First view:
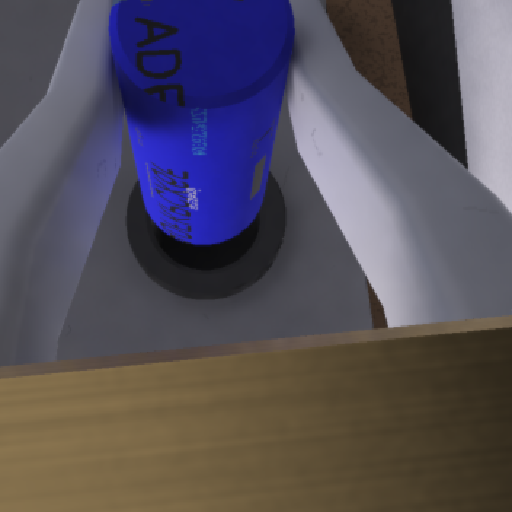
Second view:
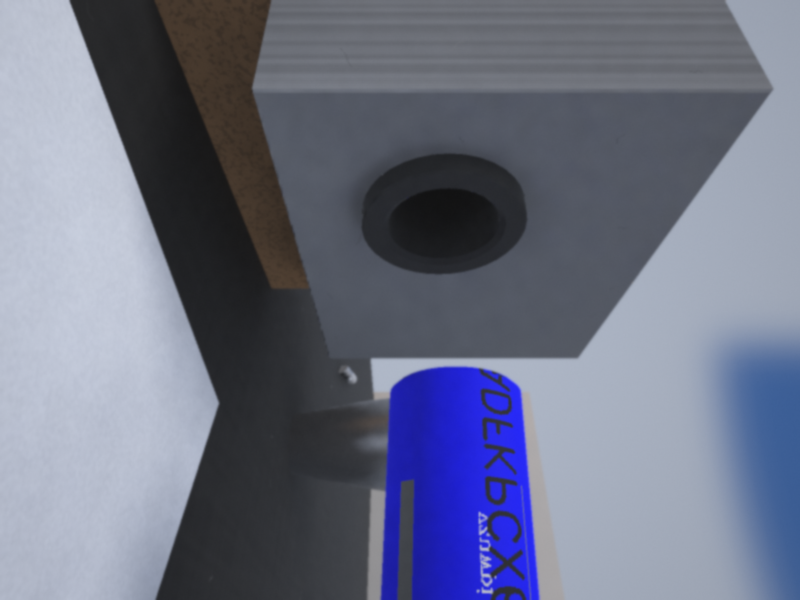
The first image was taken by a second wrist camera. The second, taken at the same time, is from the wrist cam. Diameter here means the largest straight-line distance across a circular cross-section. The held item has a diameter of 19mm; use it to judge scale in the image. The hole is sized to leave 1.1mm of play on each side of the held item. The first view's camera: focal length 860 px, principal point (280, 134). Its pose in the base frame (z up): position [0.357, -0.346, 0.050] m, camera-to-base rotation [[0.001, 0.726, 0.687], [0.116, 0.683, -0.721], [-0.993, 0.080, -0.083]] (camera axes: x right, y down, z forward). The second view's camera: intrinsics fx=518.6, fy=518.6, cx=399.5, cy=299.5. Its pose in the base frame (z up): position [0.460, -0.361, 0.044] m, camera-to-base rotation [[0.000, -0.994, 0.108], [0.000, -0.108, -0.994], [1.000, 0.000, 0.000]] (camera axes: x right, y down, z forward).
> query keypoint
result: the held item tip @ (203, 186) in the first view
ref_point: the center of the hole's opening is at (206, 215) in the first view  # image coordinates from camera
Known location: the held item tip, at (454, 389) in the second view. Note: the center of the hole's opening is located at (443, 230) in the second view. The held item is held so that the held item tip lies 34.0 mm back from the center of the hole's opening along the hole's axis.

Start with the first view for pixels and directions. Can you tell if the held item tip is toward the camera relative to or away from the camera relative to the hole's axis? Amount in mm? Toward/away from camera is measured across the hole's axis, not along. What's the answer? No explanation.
Toward, 6.0 mm

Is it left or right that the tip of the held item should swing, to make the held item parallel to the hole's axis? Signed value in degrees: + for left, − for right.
-2

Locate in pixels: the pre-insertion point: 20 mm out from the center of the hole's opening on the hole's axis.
(202, 181)

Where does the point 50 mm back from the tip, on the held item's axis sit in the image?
(202, 25)

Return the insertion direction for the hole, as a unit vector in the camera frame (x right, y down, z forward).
[-0.05, 0.38, 0.92]

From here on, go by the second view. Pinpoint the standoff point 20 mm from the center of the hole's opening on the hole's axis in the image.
(448, 323)

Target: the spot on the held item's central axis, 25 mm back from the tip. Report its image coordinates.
(458, 582)

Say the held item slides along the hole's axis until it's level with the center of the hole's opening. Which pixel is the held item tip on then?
(444, 210)

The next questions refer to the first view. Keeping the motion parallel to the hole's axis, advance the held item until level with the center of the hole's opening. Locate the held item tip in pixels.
(210, 245)

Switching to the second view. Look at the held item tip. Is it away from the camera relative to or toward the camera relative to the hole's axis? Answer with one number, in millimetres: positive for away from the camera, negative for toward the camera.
-6.0

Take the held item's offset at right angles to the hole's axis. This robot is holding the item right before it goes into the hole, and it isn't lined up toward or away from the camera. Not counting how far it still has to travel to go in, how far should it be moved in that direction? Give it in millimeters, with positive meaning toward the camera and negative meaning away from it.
-6.0 mm
